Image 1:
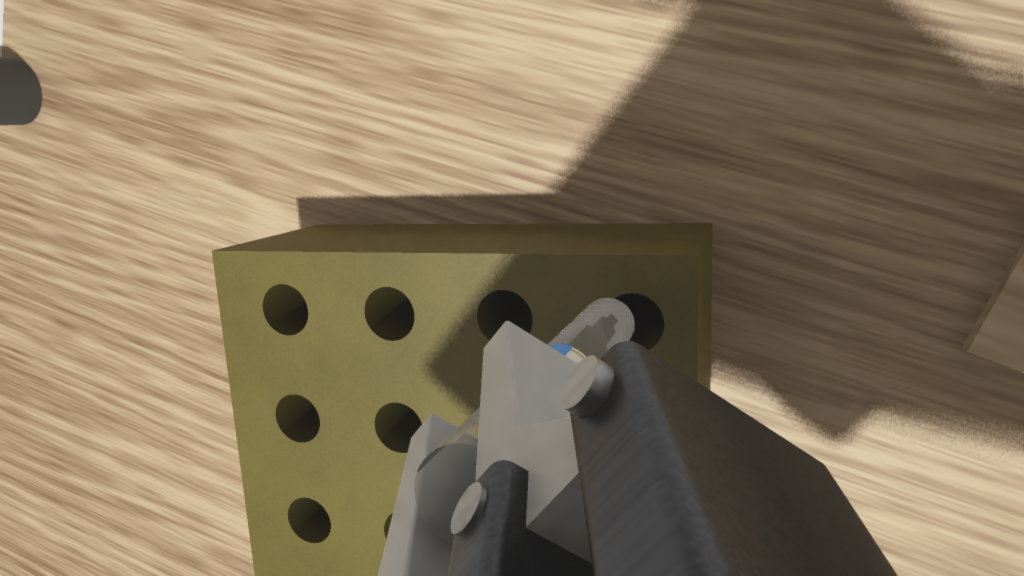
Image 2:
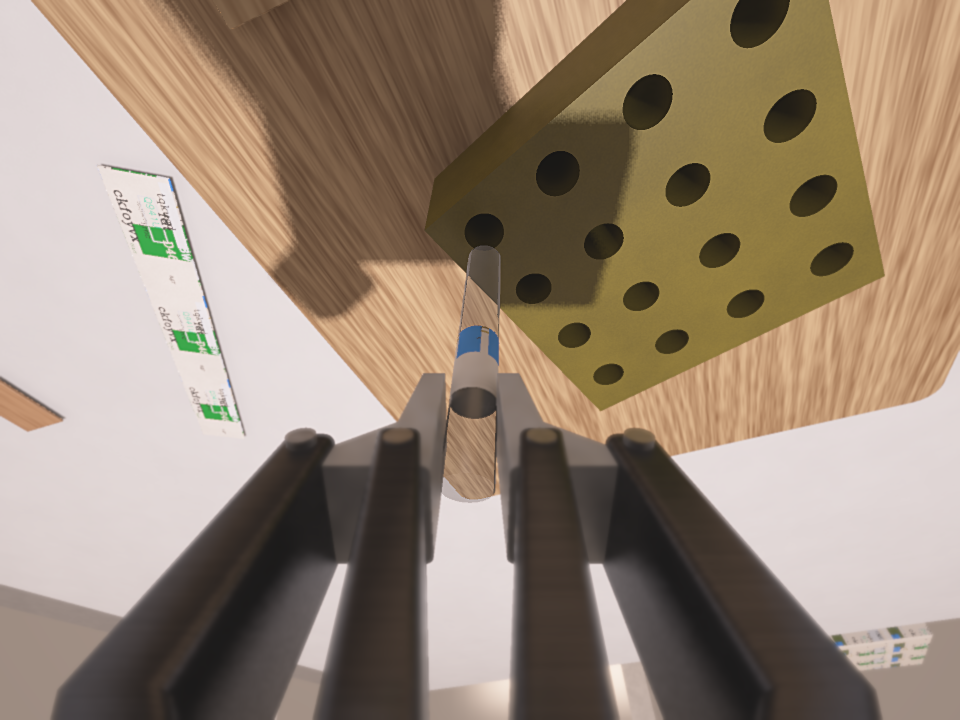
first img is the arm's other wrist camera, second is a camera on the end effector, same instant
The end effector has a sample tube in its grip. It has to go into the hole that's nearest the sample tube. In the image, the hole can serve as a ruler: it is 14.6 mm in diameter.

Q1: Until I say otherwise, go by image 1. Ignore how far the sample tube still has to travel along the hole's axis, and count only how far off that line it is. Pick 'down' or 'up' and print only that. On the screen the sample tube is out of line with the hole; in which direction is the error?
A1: up

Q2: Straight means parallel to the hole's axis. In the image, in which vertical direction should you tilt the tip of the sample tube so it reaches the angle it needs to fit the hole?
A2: Up

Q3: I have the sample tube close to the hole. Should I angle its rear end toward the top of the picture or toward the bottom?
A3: Bottom

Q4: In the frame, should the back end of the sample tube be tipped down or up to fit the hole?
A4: down

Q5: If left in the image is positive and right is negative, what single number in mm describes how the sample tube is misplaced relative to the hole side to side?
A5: +3.7 mm

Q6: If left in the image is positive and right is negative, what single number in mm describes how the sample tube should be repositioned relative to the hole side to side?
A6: -3.7 mm

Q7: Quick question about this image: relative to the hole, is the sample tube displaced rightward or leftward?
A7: It's displaced leftward.
